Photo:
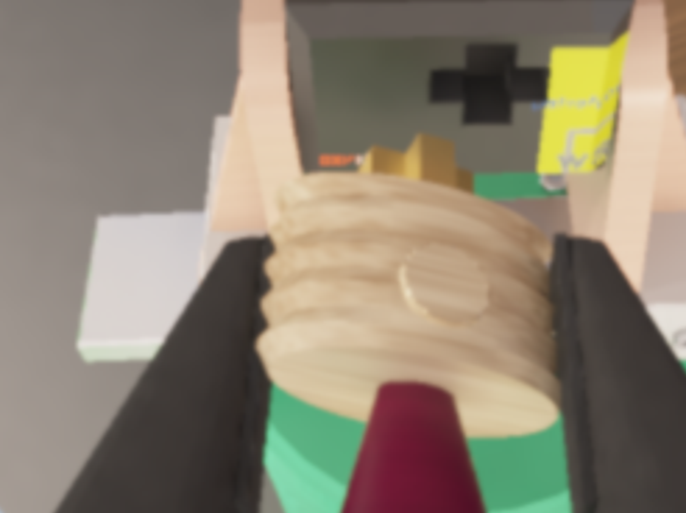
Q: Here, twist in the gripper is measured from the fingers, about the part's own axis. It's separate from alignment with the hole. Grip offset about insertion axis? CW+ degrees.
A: +22.0°
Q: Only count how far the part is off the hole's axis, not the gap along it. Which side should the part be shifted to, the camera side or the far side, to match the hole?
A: The camera side, 1.3 mm.
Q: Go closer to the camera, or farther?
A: Closer.
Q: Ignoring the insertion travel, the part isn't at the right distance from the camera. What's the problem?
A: It's too far from the camera.
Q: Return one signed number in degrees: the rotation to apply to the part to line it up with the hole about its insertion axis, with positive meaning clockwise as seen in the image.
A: -22.0
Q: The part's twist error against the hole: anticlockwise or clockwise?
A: The twist error is clockwise.
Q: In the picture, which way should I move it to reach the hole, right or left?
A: right
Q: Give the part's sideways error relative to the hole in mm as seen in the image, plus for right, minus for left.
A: -8.1 mm
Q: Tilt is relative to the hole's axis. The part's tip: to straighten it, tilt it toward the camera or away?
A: Toward, by 2.1°.
